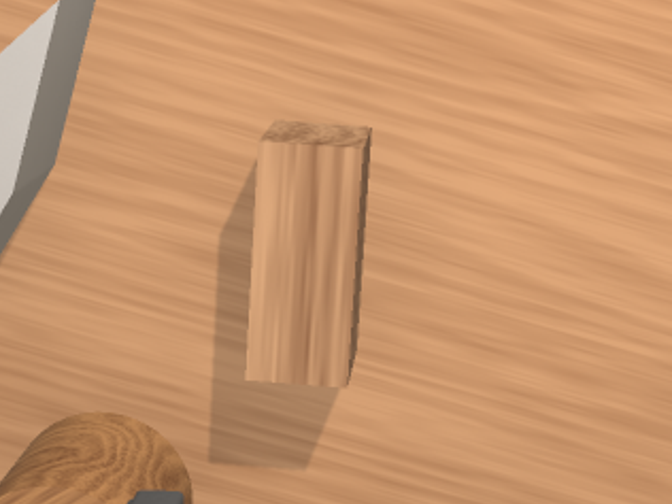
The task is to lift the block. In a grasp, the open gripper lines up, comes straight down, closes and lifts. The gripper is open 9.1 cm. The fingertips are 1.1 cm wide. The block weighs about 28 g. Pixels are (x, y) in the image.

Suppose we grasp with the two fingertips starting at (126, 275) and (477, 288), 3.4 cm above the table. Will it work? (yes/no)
no
